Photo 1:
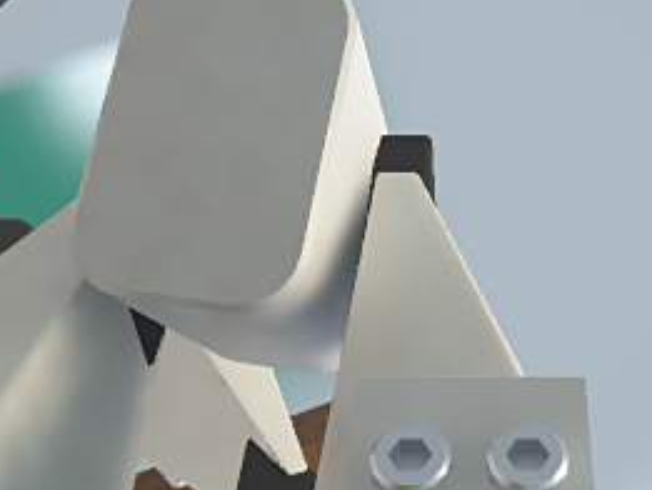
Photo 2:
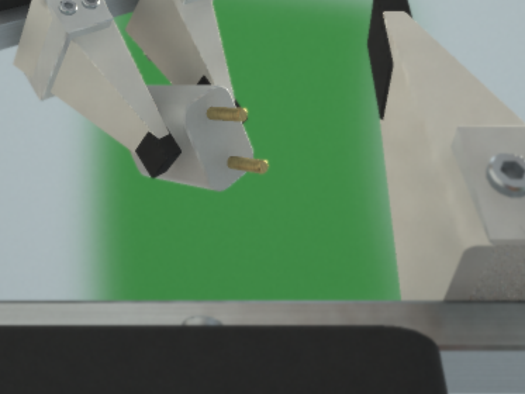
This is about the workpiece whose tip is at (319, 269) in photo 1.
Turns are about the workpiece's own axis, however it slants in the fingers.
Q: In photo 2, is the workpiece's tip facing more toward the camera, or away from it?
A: Toward
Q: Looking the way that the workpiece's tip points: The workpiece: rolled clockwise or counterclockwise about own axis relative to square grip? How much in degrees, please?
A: 8.8° clockwise
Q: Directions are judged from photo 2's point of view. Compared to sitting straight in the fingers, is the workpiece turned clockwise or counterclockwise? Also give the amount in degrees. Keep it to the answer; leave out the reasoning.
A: 8.8° counterclockwise
